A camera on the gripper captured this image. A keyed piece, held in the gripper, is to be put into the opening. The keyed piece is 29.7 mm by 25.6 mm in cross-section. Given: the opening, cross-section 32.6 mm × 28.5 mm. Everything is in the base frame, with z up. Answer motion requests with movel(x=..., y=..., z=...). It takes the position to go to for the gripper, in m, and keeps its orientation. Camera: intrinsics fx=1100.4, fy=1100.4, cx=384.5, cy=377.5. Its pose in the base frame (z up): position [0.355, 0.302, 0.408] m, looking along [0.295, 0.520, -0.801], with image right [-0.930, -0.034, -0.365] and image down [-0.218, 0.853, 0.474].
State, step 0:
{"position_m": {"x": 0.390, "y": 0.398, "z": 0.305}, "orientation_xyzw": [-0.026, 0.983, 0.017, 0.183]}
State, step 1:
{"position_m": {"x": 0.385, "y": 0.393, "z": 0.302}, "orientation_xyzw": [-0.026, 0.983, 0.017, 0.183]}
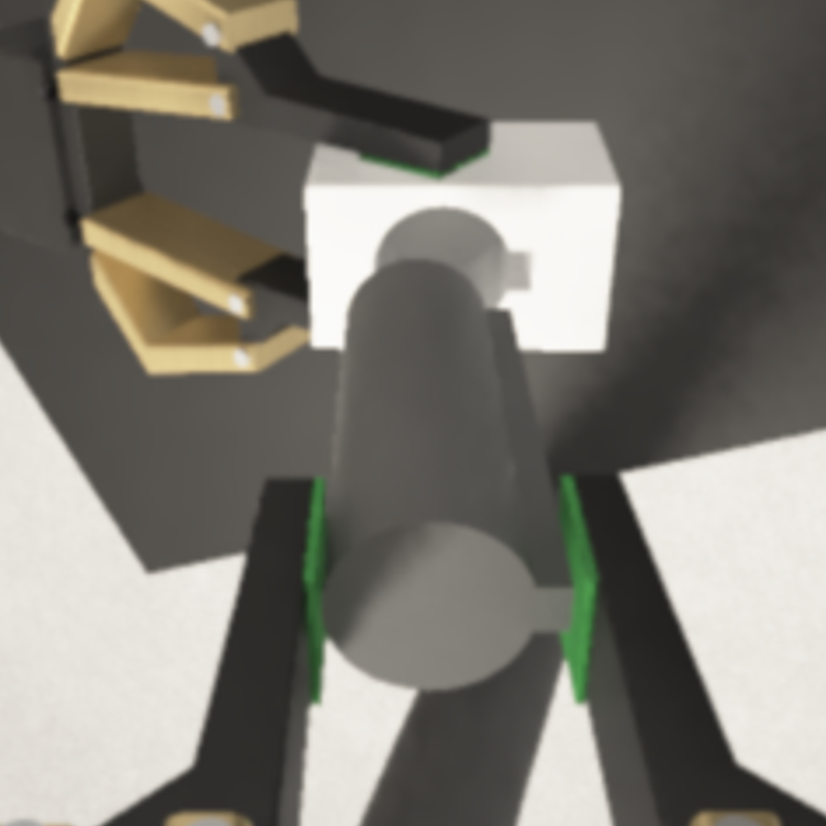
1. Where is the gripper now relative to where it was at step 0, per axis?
{"x": -0.005, "y": -0.005, "z": -0.003}

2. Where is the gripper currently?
{"x": 0.385, "y": 0.393, "z": 0.302}

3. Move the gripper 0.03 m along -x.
movel(x=0.355, y=0.393, z=0.302)

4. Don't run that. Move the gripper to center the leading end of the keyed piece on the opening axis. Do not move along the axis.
movel(x=0.380, y=0.396, z=0.300)
